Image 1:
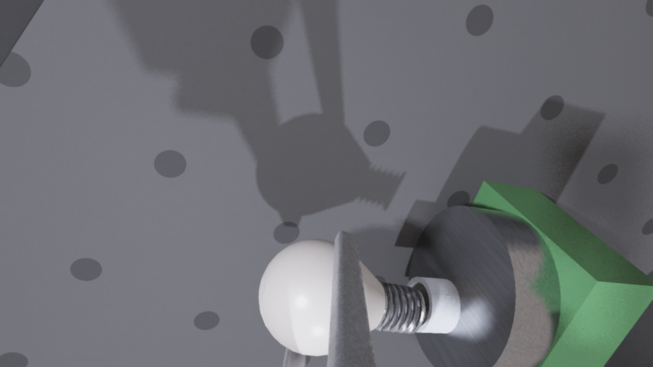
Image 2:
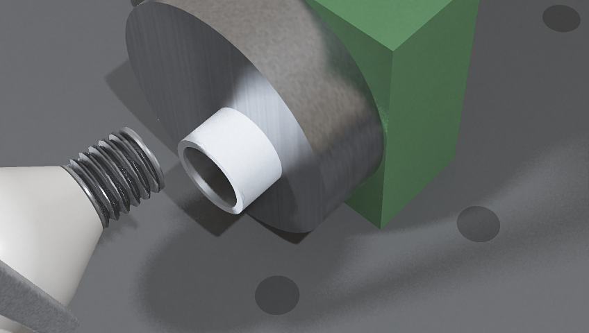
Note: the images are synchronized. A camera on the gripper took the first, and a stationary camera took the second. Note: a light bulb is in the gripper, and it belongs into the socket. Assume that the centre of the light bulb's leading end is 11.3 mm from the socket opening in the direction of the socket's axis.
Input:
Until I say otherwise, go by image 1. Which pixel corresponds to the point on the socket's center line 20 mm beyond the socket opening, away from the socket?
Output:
[372, 301]

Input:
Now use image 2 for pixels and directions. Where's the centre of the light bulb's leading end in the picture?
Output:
[143, 156]

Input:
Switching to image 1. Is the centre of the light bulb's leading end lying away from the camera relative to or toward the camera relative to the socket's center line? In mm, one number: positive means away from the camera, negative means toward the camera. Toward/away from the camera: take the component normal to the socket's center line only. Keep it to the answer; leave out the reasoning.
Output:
-14.4

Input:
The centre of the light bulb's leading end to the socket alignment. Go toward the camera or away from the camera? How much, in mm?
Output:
Away, 14.4 mm

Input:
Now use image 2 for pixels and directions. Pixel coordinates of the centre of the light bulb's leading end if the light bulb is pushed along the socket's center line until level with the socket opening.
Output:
[181, 126]

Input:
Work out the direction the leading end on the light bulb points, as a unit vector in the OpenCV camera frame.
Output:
[0.76, -0.54, 0.36]

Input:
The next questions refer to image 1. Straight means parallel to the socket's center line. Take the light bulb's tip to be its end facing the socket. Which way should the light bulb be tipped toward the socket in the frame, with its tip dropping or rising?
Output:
rising

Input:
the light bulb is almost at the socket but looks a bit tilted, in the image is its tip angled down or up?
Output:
its tip is angled down.

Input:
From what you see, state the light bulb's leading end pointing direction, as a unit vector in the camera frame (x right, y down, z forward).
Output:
[0.89, 0.23, 0.39]

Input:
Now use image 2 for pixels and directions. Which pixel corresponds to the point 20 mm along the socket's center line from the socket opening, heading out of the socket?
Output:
[145, 231]

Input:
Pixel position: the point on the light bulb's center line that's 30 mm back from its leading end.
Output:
[27, 233]

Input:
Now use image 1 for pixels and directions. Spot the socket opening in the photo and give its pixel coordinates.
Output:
[416, 304]

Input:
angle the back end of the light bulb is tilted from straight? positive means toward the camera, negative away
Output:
+4.1°

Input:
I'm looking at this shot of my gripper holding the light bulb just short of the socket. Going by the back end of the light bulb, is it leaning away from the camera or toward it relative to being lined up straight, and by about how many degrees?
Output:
Toward the camera, 4.1°

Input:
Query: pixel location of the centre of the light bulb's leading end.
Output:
[411, 310]

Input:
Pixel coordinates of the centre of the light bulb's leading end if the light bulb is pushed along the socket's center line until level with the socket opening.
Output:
[438, 311]

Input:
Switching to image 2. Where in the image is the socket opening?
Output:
[209, 177]

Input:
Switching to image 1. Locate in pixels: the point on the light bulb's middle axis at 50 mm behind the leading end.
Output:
[284, 290]

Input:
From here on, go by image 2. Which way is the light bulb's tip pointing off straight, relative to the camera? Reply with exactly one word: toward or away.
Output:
toward

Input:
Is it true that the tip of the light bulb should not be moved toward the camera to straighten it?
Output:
Yes

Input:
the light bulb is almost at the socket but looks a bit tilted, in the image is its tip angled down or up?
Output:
its tip is angled down.

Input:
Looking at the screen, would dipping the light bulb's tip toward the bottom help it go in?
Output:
No
